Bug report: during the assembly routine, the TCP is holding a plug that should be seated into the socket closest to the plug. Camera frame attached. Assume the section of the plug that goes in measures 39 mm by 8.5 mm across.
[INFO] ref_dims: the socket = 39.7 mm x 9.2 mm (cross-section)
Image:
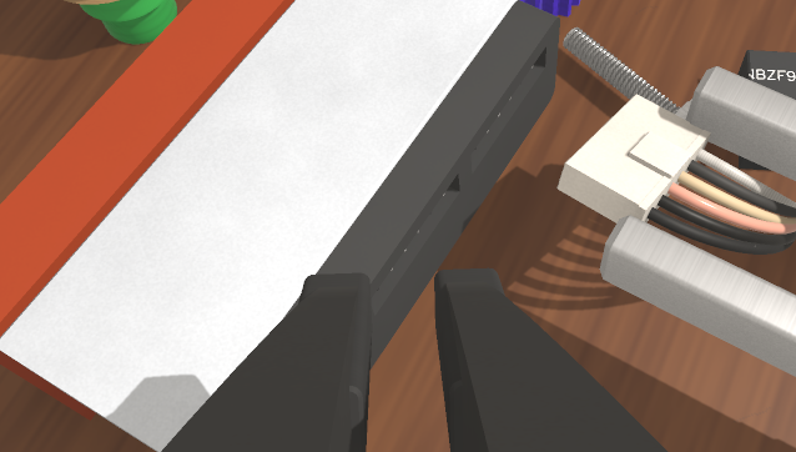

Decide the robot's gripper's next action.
Tilt the plug's rear end 4° up in the image and 3° farther from the camera, pivoting on its leading end. Twist it 20° counterclockwise, as seen from its rear end. Shift the plug 2.6 mm down in the image. Then push it straight in.

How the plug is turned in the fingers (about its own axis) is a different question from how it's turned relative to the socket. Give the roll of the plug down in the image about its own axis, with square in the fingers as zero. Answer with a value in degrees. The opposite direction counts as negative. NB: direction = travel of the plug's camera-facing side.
-20

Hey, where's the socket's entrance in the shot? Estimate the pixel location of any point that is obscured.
(509,109)

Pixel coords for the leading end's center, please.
(597,139)

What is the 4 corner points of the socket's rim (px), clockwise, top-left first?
(546,45), (545,67), (472,174), (470,155)

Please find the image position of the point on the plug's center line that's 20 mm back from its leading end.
(665,176)

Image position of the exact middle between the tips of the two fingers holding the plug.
(654,167)

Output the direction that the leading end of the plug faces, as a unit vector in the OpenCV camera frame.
[-0.82, -0.51, 0.26]

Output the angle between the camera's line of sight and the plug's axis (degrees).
77°

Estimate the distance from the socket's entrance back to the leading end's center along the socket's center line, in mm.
24.8 mm

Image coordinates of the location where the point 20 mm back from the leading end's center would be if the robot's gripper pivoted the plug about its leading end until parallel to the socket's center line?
(668,172)

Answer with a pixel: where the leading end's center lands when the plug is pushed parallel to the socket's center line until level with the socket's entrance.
(513,99)
